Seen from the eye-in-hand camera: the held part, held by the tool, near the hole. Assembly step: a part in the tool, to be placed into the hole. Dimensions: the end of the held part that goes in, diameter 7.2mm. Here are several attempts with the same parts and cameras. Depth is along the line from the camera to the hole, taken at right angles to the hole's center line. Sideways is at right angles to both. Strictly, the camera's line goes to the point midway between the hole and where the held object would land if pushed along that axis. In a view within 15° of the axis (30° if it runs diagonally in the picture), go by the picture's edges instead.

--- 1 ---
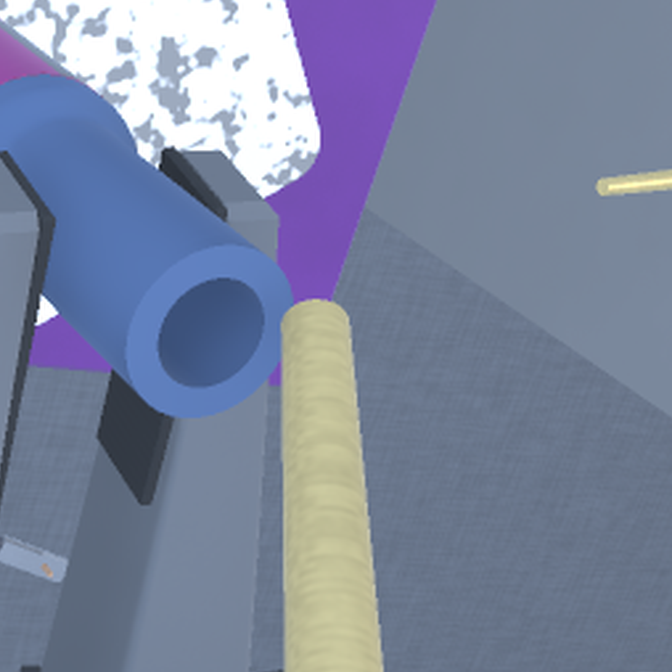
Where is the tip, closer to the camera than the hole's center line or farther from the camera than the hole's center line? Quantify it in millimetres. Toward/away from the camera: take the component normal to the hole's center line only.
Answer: Farther, 5.5 mm

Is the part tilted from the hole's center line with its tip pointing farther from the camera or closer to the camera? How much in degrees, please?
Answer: Farther, 7.8°

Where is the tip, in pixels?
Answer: [315, 325]

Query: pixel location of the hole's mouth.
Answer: [211, 333]

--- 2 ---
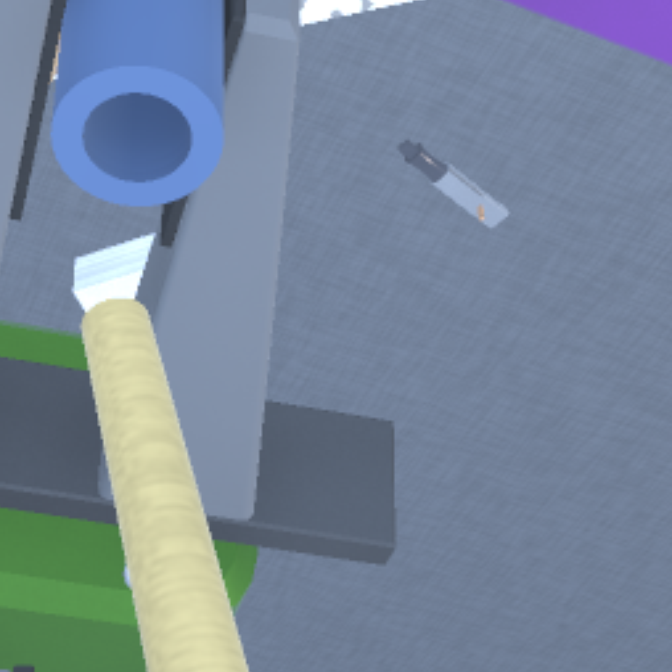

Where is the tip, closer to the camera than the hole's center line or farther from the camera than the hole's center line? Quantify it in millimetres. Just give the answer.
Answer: Farther, 1.1 mm

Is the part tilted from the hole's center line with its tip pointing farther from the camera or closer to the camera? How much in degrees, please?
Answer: Closer, 0.2°

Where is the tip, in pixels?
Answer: [115, 323]

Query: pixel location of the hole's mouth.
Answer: [137, 138]

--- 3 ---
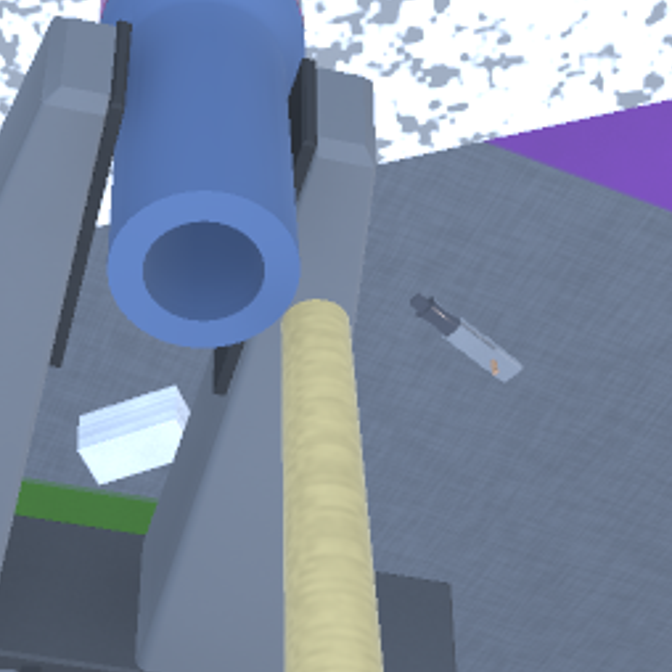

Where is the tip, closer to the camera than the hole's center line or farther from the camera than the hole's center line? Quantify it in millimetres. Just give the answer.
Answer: Farther, 5.8 mm

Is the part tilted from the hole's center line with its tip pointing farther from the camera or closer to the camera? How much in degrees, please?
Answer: Closer, 5.1°

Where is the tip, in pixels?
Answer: [315, 325]

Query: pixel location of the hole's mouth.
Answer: [203, 272]

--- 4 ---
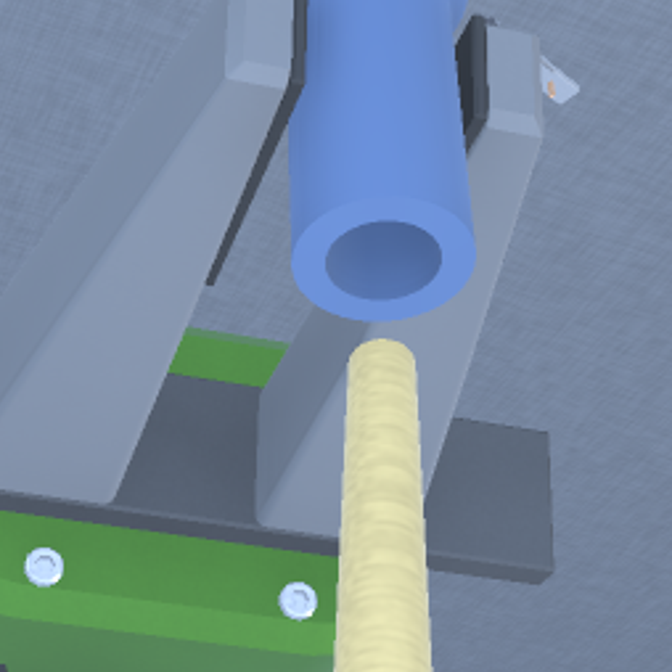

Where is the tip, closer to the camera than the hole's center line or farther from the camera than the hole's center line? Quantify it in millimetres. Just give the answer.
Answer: Farther, 4.6 mm

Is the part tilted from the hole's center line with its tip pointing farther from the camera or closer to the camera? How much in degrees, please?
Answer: Farther, 13.4°

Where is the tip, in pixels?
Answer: [381, 365]

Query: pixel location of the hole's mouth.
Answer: [383, 261]
